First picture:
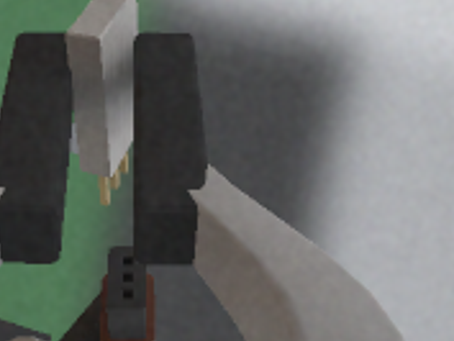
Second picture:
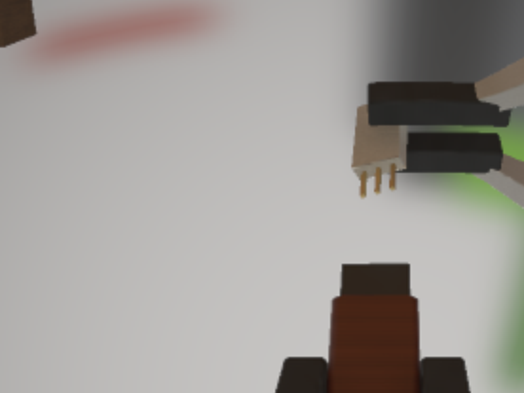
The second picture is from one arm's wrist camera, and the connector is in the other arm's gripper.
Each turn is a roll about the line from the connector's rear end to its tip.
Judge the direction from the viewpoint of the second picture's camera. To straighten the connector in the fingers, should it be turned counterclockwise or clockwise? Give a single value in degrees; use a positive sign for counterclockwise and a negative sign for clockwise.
-21.4

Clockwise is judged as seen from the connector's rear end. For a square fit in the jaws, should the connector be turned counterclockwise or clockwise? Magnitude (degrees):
counterclockwise, 21.4 degrees
